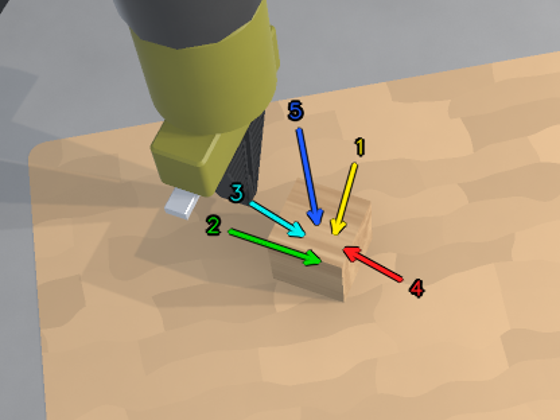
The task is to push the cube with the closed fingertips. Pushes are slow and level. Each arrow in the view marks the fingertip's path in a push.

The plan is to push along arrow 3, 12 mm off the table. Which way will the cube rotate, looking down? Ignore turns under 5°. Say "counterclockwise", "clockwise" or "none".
none
